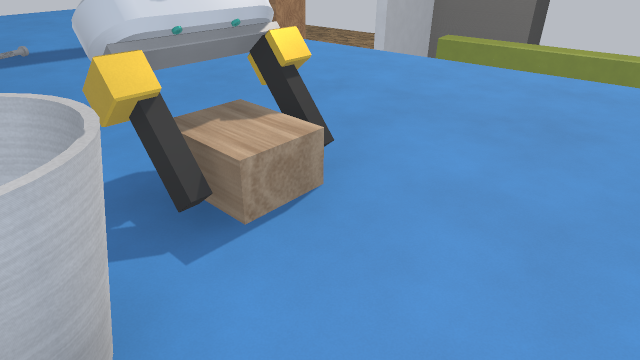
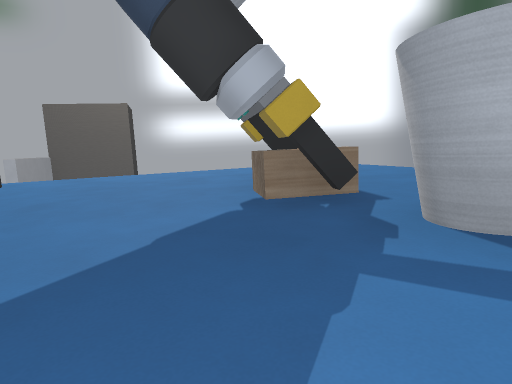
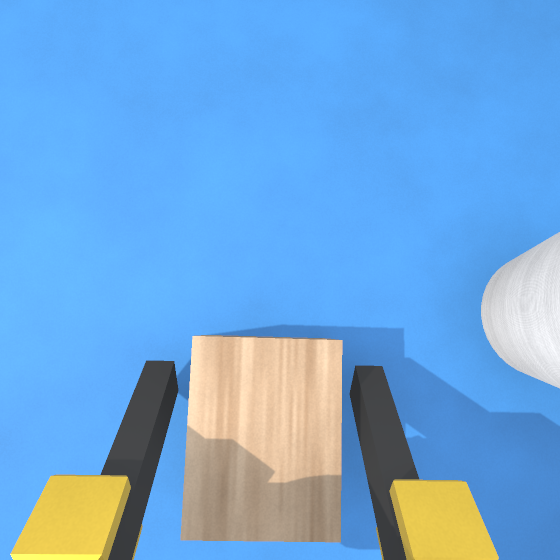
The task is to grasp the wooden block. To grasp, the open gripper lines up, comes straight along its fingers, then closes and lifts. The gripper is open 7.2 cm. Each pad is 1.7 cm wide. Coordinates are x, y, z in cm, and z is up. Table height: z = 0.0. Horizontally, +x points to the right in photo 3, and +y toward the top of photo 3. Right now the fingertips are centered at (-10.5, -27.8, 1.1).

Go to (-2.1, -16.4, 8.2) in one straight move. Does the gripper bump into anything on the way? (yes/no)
yes
